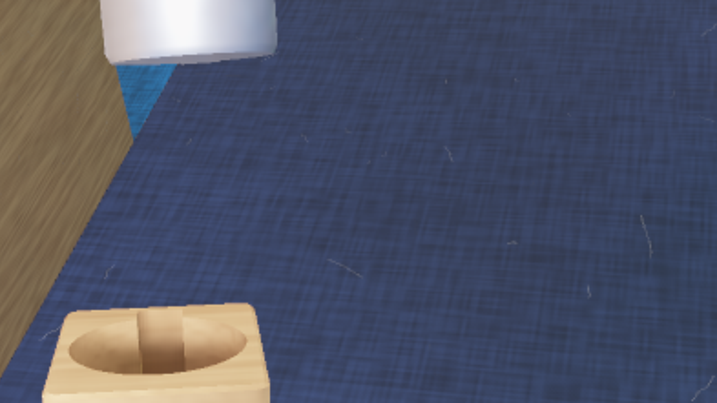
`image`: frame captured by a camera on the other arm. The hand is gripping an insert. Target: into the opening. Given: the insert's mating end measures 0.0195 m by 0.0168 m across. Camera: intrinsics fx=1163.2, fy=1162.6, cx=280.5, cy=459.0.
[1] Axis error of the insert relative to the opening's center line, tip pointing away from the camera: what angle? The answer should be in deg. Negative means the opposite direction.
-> -8
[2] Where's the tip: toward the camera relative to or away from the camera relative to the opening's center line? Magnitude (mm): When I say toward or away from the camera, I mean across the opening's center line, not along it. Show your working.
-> Tip at (192, 58), opening at (158, 344)
Gap along the axis ≈ 24.6 mm
Pushed straight in, it lands at (205, 302)
Its miss has a component of 39.5 px away from the camera
Scale that way ≈ 2.99 px/mm
Offset = 39.5 / 2.99 = 13.2 mm
Answer: Away, 13.2 mm
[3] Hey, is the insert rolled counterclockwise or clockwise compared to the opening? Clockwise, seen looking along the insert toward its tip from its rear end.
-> Clockwise
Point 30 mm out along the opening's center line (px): (133, 9)
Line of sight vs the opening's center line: 72°
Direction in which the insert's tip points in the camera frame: [0.06, 0.96, 0.29]
